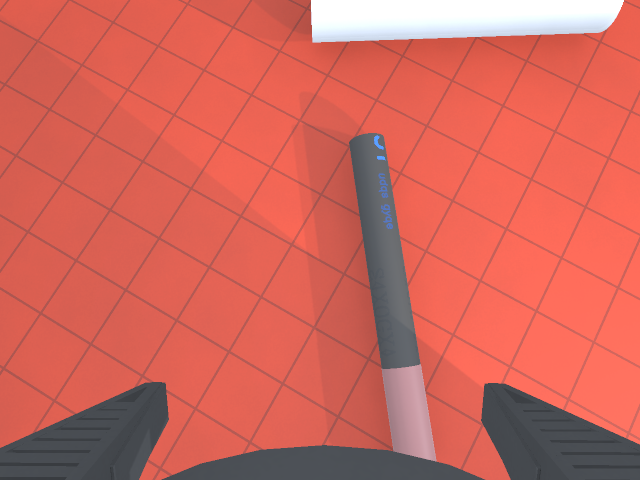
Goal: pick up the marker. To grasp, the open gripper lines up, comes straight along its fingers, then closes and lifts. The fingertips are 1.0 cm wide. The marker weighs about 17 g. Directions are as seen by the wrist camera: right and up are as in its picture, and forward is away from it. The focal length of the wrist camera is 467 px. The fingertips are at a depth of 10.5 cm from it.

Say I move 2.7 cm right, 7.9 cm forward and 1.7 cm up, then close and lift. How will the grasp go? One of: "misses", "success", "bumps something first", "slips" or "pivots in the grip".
misses
